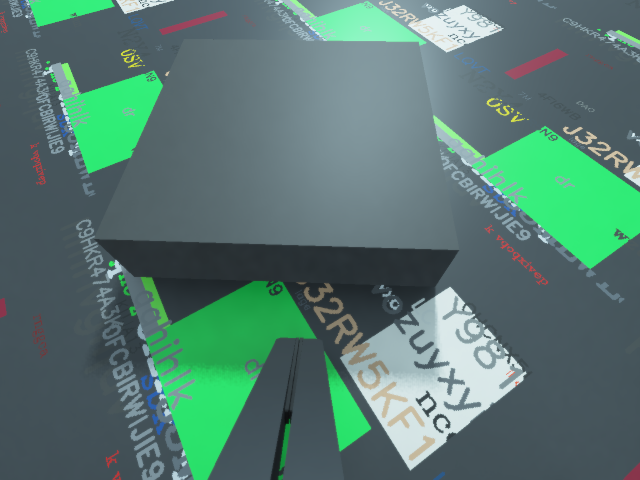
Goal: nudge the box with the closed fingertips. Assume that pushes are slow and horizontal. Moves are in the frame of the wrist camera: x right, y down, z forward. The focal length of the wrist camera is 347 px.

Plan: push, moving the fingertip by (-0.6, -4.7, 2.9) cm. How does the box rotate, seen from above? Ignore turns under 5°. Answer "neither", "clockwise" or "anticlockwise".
neither

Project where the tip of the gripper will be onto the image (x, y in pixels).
(290, 217)
